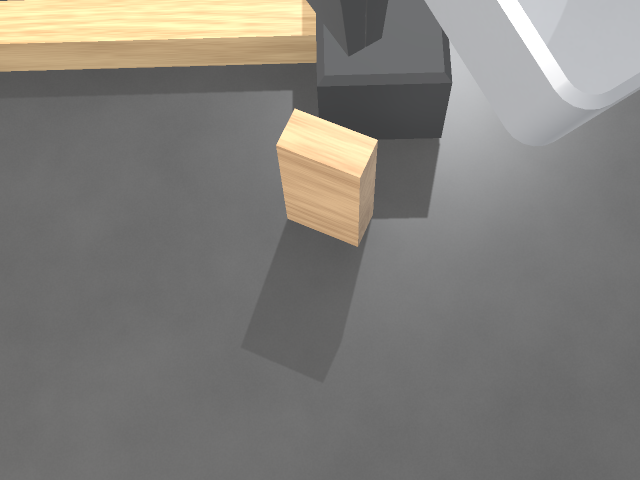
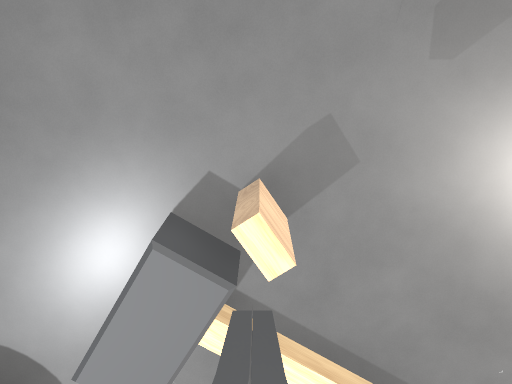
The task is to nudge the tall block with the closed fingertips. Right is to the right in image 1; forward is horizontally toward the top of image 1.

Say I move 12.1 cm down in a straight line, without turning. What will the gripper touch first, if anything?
The tall block
